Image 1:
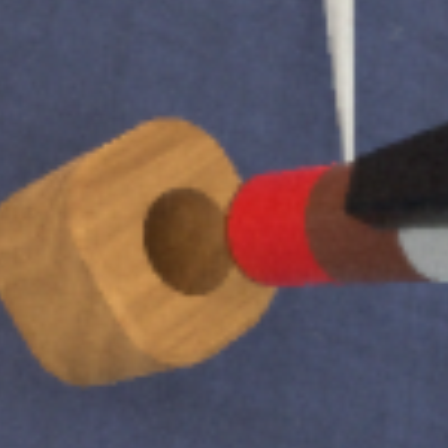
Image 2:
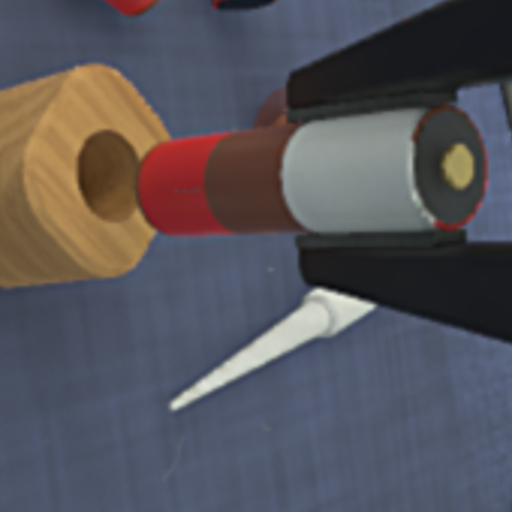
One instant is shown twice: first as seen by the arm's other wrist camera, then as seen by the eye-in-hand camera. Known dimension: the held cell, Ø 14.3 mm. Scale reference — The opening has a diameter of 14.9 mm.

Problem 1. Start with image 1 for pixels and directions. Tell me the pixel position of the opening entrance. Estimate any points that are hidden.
[190, 241]

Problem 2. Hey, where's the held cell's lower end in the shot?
[266, 230]

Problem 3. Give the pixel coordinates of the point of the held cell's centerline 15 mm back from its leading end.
[346, 223]

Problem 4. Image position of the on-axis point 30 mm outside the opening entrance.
[334, 188]

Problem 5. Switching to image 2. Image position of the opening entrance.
[111, 176]

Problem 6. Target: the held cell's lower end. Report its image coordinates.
[171, 188]

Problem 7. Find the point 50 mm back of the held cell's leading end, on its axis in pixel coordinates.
[451, 167]

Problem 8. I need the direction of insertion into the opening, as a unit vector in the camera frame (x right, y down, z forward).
[-0.68, 0.08, 0.73]

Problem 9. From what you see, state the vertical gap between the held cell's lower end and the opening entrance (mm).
12.4 mm

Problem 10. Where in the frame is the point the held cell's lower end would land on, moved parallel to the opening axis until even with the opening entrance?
[113, 198]

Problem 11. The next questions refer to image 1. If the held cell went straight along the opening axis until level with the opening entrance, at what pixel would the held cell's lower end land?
[211, 249]

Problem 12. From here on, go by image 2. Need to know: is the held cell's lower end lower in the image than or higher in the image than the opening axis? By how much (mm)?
Lower, 3.5 mm

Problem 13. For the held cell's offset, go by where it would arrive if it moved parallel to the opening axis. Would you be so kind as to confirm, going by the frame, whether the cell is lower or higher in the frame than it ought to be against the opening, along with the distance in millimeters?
Lower, 3.5 mm

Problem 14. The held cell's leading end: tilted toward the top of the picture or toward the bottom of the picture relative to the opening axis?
Up

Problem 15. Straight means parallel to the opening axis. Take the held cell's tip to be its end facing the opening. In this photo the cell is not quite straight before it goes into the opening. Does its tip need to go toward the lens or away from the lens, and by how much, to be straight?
Toward the lens, 9°

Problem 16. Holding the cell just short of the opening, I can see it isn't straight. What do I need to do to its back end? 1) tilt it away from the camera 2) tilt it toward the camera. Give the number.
1
